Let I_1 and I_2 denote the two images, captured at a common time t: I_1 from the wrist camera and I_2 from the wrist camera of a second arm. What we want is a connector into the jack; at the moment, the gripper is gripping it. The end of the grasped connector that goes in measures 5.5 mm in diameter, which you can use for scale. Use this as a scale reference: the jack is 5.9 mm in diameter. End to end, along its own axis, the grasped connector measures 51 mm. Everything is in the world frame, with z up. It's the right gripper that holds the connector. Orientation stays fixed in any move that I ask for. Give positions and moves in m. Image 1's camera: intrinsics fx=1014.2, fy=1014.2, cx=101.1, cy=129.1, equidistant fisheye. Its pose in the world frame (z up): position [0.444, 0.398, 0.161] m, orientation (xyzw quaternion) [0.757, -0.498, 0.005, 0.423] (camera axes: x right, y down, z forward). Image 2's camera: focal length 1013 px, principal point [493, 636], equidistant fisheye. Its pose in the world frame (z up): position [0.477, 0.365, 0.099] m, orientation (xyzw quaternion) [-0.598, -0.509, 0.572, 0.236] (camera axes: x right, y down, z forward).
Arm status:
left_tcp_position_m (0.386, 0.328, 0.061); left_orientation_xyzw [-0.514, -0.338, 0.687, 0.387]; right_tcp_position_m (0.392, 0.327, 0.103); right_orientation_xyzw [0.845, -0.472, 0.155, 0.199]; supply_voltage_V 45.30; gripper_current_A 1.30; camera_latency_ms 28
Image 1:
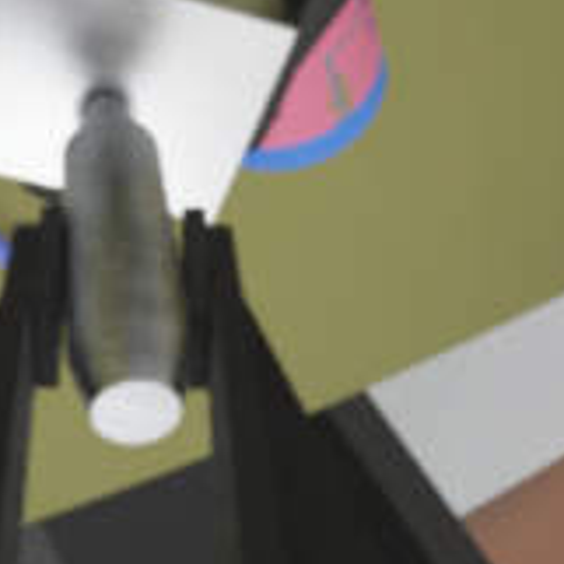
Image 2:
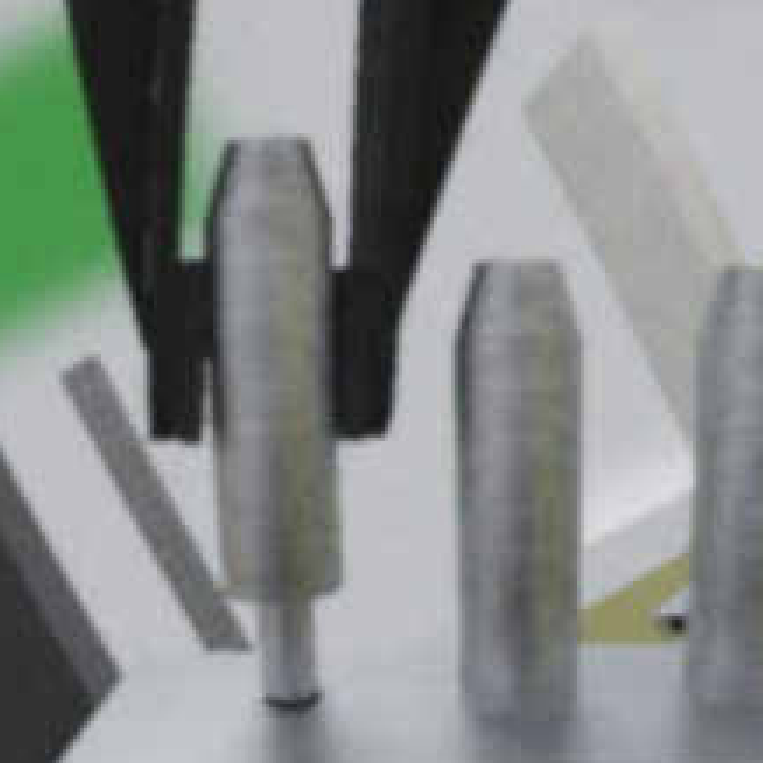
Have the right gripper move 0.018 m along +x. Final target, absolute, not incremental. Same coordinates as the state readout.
(0.410, 0.327, 0.103)

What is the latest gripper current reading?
1.30 A
